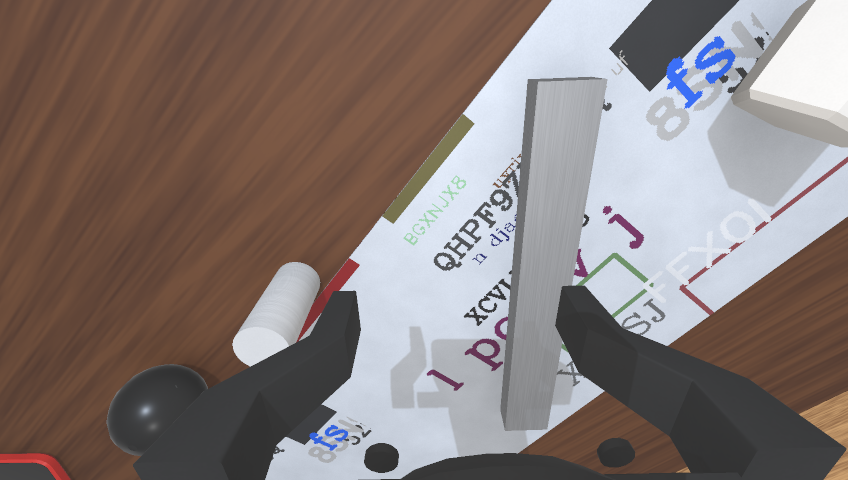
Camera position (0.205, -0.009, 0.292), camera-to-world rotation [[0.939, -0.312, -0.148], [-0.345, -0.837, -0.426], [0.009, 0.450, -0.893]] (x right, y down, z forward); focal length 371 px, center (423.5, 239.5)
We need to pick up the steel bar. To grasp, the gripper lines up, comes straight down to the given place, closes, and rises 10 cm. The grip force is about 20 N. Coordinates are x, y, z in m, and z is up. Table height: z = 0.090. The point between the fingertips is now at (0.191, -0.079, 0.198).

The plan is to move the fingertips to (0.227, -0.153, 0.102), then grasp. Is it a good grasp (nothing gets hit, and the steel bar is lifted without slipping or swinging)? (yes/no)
yes

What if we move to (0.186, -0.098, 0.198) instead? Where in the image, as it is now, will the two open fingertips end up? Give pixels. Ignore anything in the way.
(367, 357) and (553, 353)

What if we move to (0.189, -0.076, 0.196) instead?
(349, 298) and (546, 293)

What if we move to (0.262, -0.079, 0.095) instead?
(510, 152) and (627, 149)
